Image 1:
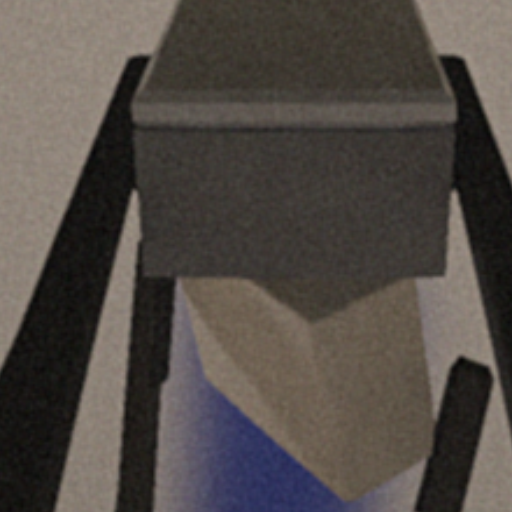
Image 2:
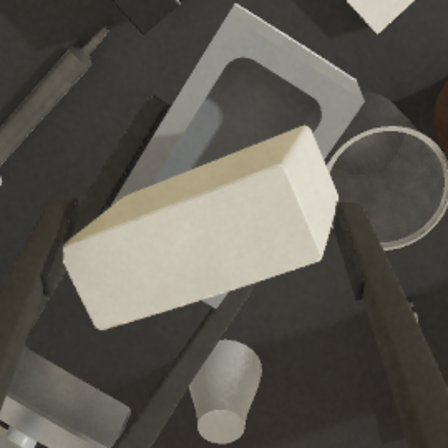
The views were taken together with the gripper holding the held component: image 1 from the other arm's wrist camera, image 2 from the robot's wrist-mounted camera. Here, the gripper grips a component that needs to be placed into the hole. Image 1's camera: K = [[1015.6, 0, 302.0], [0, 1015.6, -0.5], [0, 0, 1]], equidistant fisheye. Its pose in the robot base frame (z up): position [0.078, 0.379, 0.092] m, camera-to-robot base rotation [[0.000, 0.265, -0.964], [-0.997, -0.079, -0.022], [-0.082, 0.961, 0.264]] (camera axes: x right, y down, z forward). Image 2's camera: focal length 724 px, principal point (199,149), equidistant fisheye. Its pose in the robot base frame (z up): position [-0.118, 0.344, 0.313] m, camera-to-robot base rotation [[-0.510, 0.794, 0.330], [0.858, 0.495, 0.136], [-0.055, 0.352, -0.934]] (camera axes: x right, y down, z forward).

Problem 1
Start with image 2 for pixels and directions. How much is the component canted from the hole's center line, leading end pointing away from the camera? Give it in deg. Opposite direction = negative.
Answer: +3

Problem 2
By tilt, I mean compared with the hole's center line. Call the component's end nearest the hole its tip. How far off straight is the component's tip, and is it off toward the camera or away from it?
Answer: 3°, away from the camera

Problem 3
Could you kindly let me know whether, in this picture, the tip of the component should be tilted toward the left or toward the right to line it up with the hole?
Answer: The tip should be tilted toward the left.

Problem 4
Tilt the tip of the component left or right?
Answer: Left

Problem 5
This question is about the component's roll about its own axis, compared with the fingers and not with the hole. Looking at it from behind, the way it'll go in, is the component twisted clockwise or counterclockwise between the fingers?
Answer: counterclockwise

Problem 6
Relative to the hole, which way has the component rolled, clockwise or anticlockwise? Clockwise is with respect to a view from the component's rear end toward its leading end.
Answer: Clockwise

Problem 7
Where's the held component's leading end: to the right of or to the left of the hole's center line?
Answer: Right

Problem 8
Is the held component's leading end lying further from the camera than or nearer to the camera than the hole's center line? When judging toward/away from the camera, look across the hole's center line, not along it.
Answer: Further

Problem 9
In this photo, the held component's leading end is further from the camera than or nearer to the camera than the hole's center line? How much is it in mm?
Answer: Further, 1.1 mm
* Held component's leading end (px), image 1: (277,241)
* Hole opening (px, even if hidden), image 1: (296,166)
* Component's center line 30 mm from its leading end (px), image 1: (309,392)
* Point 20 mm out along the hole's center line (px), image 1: (296,280)
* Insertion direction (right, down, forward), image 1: [0.00, -0.96, -0.27]
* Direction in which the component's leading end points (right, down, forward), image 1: [-0.16, -0.95, -0.26]
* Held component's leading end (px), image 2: (227,199)
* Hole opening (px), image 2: (222,172)
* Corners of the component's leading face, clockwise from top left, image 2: (121,197), (308,123), (340,201), (153,267)
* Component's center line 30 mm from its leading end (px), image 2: (189,246)
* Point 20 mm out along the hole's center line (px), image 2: (213,204)
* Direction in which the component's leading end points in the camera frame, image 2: [0.26, -0.22, 0.94]
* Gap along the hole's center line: 12.7 mm
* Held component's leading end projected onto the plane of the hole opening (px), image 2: (231,179)
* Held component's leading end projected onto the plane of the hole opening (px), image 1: (276,167)
